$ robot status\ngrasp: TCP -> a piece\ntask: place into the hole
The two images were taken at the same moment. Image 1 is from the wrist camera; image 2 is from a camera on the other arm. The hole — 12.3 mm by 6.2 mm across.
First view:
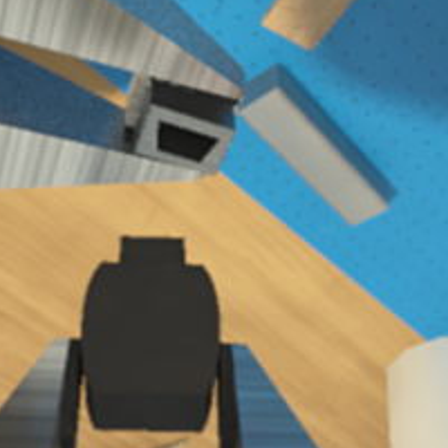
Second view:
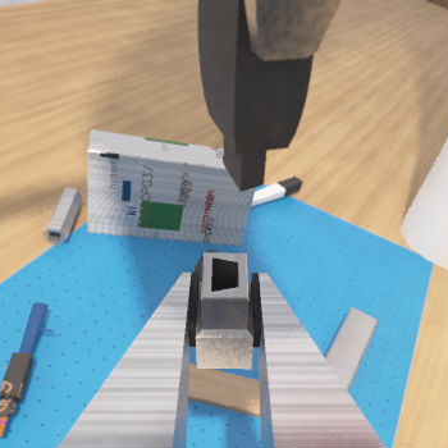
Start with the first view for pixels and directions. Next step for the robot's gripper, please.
Twist the piece 17 deg clockwise, as seen from its back end. Move the piece 5 mm right and 2 mm to the near side. Then slide it straight in.
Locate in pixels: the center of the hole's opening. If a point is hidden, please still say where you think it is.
(183, 143)
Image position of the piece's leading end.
(152, 247)
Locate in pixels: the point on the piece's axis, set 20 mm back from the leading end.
(150, 335)
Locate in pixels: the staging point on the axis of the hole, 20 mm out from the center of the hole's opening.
(184, 210)
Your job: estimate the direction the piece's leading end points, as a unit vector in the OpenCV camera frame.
[0.01, -0.78, 0.63]
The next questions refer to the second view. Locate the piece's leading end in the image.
(243, 176)
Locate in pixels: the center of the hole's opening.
(225, 274)
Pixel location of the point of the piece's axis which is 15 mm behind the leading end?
(248, 92)
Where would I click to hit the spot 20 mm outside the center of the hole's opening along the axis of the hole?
(225, 198)
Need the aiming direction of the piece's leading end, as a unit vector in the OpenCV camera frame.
[-0.05, 0.72, 0.69]
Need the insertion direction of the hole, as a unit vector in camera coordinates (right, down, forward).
[-0.04, 0.72, 0.69]
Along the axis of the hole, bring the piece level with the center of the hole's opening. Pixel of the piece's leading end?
(239, 287)
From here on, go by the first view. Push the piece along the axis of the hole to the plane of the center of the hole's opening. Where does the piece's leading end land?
(154, 150)
